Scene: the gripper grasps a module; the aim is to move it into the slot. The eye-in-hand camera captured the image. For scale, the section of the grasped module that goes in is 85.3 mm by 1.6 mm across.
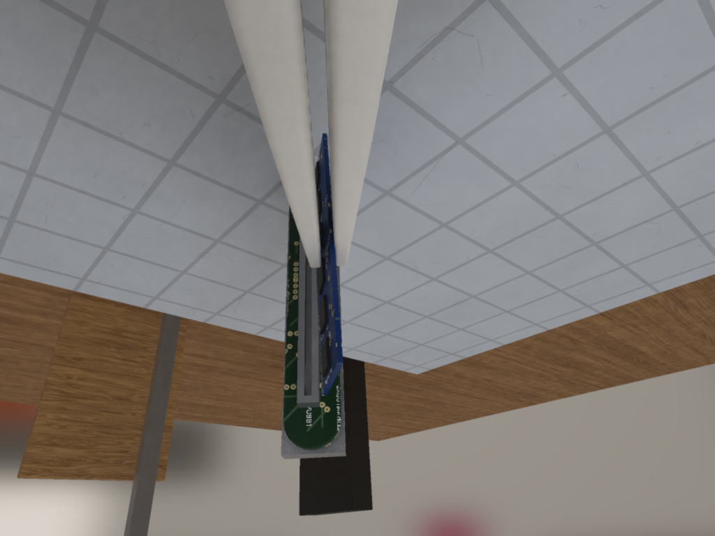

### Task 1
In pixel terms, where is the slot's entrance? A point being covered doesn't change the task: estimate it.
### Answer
[308, 284]
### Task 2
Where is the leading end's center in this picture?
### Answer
[318, 279]
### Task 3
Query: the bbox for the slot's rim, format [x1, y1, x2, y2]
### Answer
[304, 198, 311, 392]
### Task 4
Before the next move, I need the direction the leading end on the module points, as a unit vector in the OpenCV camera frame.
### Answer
[-0.20, 0.52, 0.83]
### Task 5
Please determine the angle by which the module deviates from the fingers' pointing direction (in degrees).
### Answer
10°
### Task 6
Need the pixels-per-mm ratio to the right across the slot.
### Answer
2.6
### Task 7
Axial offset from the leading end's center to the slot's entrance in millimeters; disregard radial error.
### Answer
9.9 mm
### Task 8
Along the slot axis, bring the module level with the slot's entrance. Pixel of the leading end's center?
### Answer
[320, 291]
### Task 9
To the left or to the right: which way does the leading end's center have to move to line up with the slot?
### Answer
left
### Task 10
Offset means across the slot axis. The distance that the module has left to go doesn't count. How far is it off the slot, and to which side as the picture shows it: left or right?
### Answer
4.1 mm to the right
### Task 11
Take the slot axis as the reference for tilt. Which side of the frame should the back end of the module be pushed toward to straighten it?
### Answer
Left
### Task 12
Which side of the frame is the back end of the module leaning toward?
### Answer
Right
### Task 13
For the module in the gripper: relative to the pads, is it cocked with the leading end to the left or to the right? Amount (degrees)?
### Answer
left, 10°
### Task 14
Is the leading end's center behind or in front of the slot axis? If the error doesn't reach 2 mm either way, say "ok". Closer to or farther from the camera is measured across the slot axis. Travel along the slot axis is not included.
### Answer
in front
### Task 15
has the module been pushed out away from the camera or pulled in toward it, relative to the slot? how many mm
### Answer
pulled in toward the camera, 4.3 mm
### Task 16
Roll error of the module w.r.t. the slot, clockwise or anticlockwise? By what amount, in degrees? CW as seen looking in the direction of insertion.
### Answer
anticlockwise, 2°
